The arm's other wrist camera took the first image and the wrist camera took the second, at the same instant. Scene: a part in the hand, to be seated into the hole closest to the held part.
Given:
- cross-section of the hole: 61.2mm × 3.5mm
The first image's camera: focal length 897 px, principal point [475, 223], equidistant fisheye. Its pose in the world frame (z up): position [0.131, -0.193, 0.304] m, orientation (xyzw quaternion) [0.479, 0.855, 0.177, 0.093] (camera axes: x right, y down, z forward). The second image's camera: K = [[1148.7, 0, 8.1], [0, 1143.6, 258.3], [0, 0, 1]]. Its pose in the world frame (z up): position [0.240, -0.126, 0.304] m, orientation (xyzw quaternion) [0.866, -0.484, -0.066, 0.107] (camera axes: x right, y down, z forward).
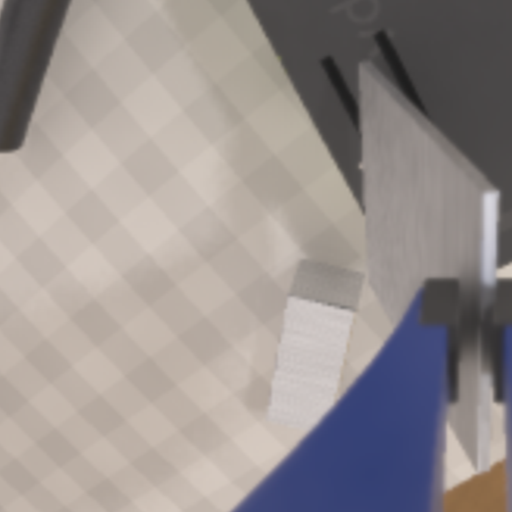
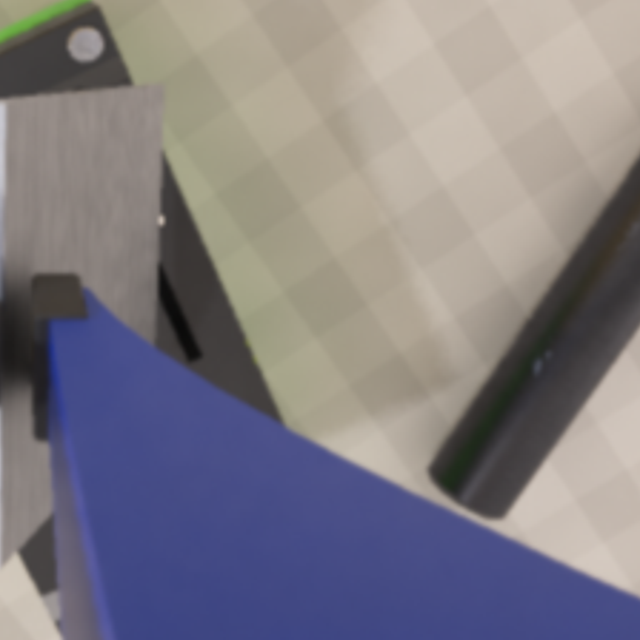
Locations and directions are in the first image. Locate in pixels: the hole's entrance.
[379, 158]

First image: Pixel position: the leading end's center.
[368, 177]

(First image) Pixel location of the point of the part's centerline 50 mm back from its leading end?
[433, 270]

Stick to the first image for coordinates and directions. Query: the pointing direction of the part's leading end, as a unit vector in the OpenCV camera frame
[-0.37, -0.42, 0.83]

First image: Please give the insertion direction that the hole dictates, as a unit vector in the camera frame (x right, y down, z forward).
[-0.01, -0.39, 0.92]

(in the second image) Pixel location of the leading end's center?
[151, 246]

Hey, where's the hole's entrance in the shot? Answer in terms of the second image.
[136, 229]

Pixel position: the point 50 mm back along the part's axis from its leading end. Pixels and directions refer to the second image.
[66, 298]

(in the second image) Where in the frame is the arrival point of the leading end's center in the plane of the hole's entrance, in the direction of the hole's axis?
[144, 229]

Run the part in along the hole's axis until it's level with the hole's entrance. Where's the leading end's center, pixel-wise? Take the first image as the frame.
[373, 159]

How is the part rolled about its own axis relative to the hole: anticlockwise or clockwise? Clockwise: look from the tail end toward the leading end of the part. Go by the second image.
Clockwise

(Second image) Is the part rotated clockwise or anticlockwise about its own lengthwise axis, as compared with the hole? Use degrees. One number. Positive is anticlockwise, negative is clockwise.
-25

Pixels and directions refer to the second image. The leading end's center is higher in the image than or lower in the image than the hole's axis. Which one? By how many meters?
0.000 m

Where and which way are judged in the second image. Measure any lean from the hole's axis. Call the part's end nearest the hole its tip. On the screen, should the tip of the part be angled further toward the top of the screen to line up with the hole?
Yes

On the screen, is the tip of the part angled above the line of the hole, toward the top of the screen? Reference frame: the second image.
No

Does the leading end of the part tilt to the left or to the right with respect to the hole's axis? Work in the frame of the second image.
Right

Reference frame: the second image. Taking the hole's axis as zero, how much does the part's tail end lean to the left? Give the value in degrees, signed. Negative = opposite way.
+21
